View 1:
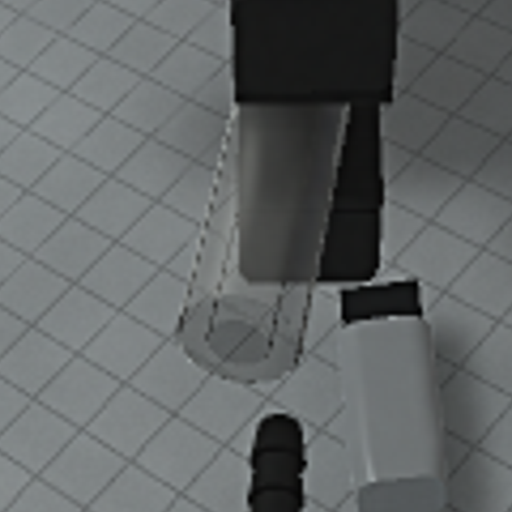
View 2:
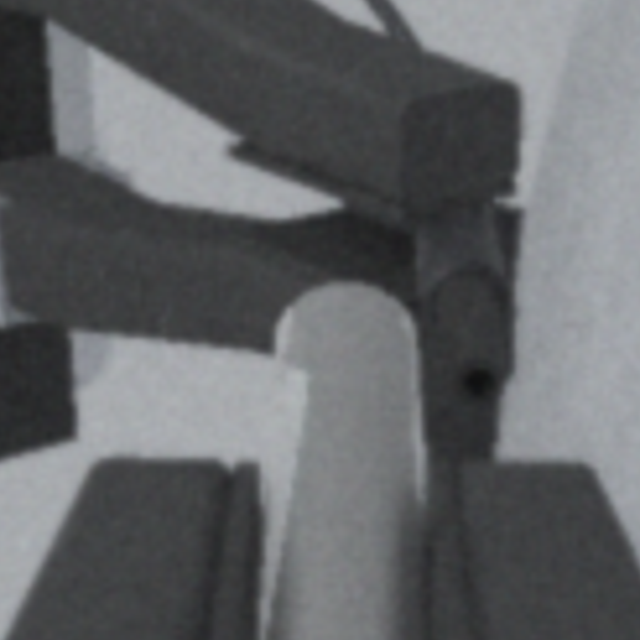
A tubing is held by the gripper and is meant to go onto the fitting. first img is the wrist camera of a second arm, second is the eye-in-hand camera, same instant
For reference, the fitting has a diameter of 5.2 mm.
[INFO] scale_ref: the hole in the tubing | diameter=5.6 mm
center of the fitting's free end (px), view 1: (279,427)
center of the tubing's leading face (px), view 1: (238,343)
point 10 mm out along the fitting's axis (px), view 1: (283,345)
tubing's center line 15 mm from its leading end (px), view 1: (266,219)
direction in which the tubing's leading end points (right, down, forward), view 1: [-0.16, 0.85, -0.49]
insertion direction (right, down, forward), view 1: [-0.05, 0.86, -0.51]
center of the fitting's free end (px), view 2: (479,383)
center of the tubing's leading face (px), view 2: (346,344)
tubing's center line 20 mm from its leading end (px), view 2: (343,487)
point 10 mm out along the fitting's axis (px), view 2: (487,438)
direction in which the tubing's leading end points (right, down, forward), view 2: [0.02, -0.52, 0.85]
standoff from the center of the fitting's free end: 0.8 mm
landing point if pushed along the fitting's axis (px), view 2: (346,340)
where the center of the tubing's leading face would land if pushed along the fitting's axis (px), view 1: (238,349)
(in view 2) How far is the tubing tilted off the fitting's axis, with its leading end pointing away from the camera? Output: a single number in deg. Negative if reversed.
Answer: -7
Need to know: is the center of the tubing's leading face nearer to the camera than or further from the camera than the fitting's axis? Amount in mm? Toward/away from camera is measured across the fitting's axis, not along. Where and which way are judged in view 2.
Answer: 4.6 mm nearer
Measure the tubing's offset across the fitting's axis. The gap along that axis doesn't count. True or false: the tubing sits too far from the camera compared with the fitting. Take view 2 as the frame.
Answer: False
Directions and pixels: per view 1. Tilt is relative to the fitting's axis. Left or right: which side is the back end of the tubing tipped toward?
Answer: Right
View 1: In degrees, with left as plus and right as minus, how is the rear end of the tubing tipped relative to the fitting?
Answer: -7°
